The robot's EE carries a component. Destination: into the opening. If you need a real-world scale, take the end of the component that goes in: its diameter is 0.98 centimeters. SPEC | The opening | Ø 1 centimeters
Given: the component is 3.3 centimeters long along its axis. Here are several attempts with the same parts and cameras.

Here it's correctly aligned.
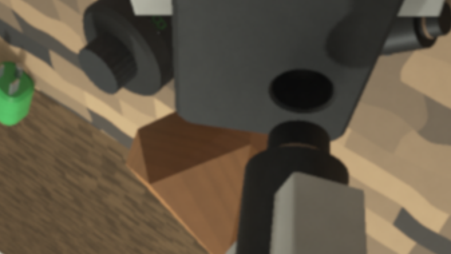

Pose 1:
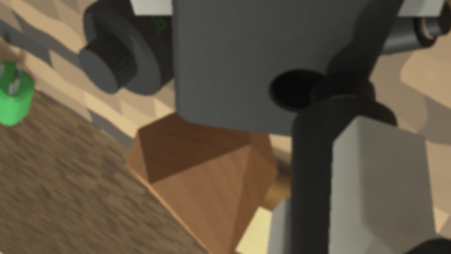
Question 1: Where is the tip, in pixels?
(343, 91)
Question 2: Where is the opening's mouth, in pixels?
(302, 92)

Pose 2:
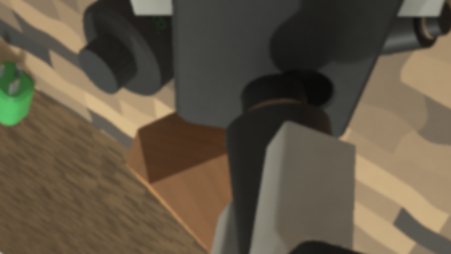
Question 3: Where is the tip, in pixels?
(272, 91)
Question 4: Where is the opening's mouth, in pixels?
(302, 92)

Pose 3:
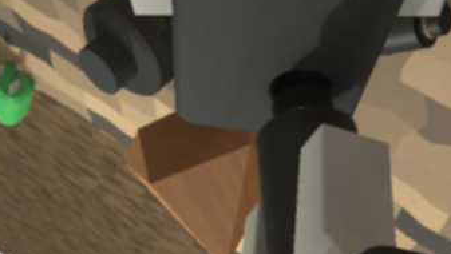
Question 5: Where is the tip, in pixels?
(301, 103)
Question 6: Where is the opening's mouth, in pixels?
(302, 92)

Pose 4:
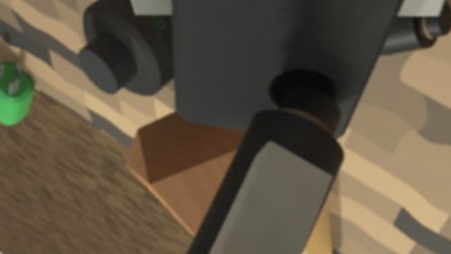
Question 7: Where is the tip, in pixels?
(314, 105)
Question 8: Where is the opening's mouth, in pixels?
(302, 92)
